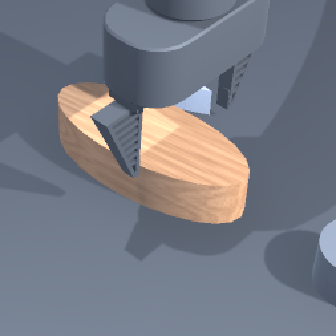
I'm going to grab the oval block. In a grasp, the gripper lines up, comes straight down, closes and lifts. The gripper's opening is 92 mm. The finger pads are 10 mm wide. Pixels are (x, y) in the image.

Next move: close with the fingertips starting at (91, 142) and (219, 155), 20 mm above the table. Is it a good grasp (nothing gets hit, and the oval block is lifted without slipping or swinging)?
No
